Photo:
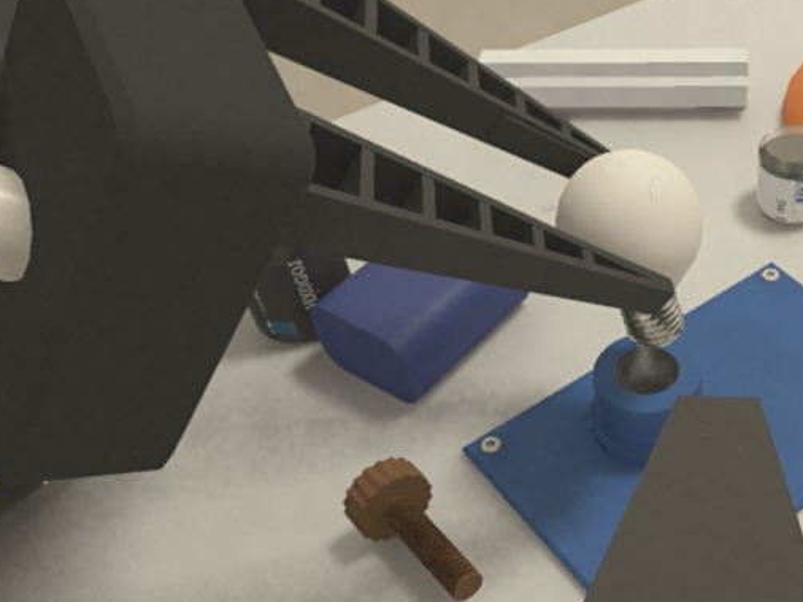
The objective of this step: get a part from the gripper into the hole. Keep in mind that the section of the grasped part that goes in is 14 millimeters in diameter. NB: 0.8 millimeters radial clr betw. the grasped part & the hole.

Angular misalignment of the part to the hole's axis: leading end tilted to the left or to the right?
right
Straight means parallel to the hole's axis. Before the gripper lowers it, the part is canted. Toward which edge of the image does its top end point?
Left
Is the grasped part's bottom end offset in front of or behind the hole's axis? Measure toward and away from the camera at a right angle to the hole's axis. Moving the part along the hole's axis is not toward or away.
behind
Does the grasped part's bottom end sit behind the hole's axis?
yes
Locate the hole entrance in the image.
(646, 370)
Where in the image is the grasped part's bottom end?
(655, 328)
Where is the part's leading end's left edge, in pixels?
(627, 333)
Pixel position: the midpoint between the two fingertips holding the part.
(650, 241)
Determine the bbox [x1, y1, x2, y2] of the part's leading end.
[627, 307, 684, 350]
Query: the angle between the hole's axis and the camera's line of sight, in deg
43°
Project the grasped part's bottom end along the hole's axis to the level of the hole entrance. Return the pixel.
(658, 357)
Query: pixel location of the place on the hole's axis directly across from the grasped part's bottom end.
(644, 341)
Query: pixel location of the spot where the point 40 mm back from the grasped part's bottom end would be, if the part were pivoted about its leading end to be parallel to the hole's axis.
(644, 191)
